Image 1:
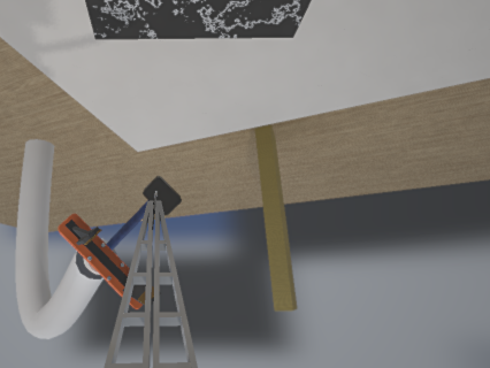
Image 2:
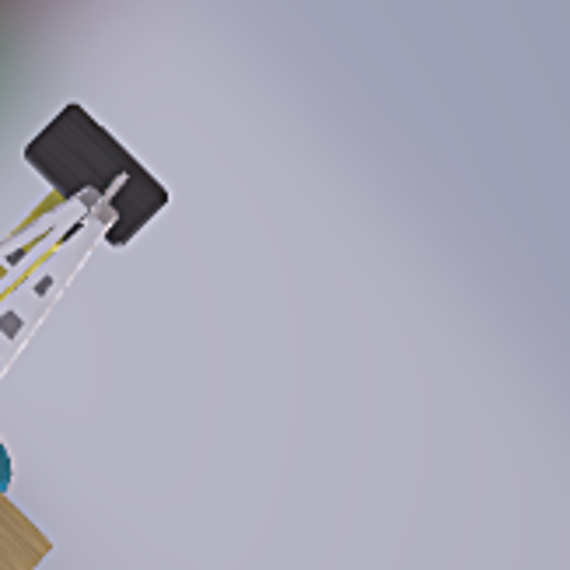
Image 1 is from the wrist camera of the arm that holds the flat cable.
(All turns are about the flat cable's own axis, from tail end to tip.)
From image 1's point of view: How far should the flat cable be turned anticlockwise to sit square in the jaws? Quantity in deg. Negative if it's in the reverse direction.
7
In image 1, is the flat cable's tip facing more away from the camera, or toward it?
away
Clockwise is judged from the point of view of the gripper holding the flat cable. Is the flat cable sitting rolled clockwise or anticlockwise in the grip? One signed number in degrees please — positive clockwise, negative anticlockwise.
7
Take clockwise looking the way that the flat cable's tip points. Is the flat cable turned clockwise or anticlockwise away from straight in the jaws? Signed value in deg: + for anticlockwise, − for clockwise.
-7
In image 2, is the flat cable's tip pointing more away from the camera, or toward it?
toward
